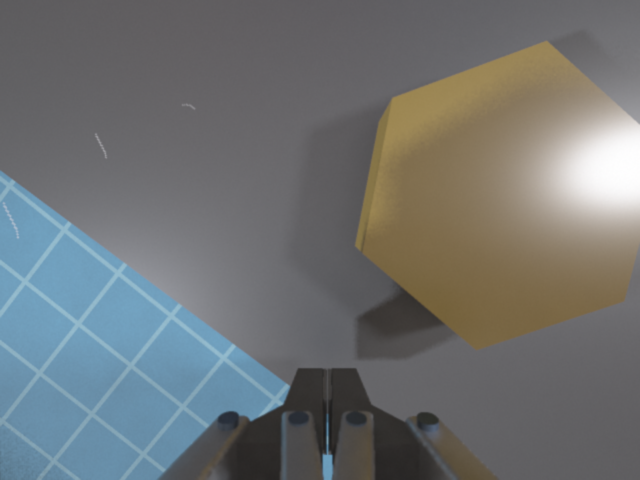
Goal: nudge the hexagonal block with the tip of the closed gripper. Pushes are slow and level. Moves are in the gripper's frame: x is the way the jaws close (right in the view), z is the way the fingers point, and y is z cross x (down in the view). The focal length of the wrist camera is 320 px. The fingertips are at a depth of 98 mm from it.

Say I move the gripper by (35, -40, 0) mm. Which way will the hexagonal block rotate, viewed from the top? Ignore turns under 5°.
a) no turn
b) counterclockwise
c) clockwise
a
